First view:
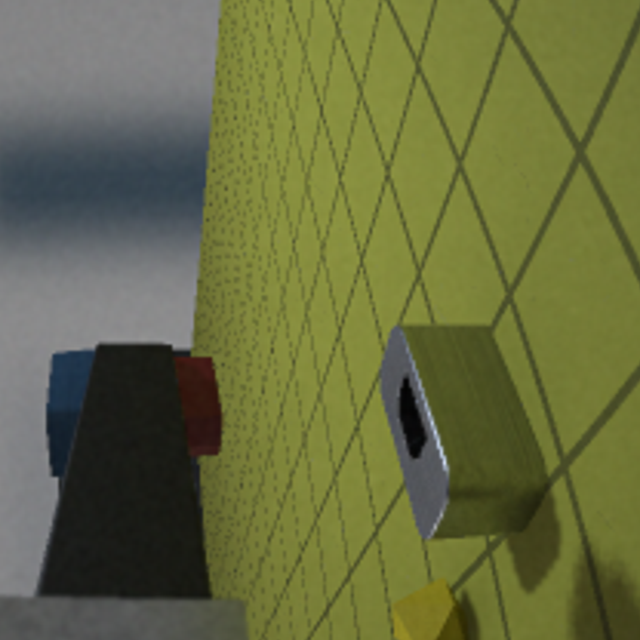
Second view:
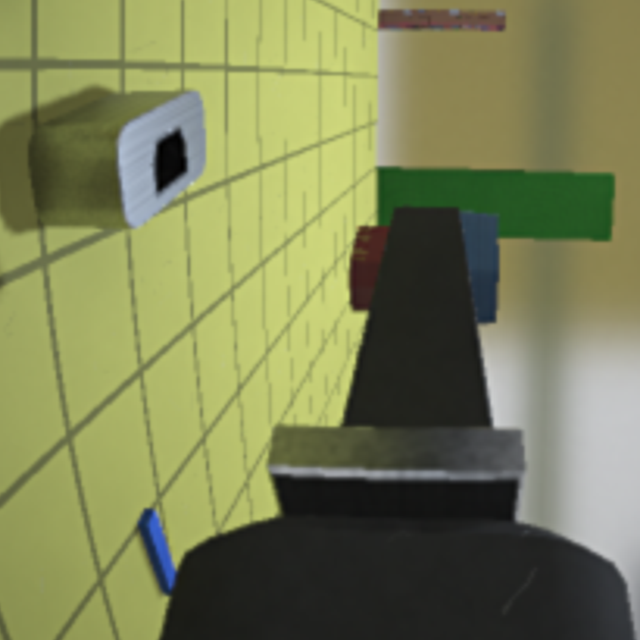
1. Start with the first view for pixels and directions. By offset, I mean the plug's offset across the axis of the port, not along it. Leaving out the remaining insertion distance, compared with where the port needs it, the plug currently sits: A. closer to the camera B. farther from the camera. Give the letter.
A

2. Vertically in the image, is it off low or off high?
High
